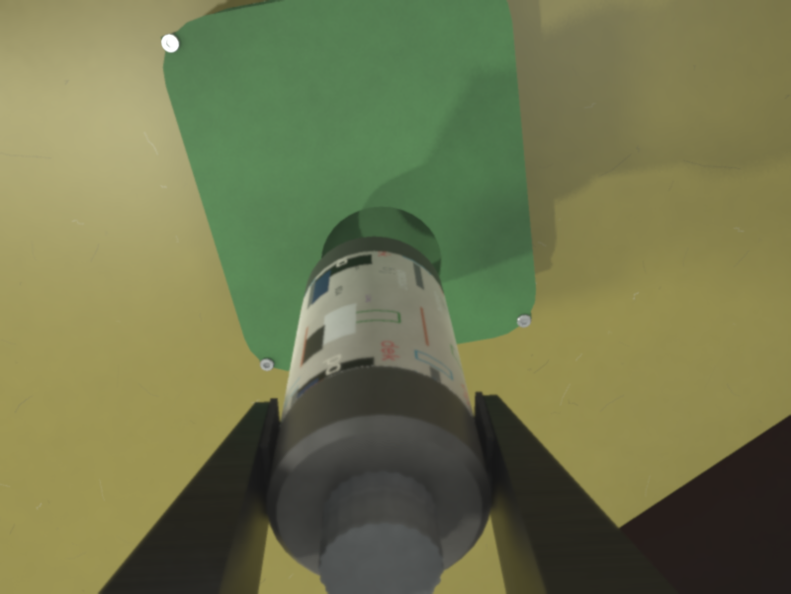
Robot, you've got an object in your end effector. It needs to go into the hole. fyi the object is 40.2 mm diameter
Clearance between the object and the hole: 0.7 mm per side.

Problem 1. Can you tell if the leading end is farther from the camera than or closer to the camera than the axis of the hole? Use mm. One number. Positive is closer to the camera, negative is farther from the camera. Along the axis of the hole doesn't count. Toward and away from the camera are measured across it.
5.4
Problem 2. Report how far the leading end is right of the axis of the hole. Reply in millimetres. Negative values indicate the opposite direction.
-2.7
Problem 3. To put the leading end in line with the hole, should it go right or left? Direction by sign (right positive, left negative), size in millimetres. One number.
2.7
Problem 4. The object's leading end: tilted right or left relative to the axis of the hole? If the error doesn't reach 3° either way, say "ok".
ok
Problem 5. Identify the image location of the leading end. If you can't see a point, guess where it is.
(374, 298)
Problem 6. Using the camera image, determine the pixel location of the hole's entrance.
(381, 264)
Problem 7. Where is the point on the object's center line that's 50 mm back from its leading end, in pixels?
(376, 395)
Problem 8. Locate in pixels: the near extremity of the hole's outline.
(379, 206)
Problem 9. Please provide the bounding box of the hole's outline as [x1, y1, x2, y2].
[321, 206, 441, 317]
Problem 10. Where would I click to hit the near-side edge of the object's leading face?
(371, 240)
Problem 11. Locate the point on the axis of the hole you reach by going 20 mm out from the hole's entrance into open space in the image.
(382, 289)
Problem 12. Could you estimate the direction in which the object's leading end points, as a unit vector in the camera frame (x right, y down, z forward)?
[-0.04, -0.44, 0.90]
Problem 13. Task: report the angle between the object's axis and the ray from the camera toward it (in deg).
26°
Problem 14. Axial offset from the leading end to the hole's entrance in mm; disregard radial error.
37.5 mm
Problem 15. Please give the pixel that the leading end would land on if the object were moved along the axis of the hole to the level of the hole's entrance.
(373, 250)
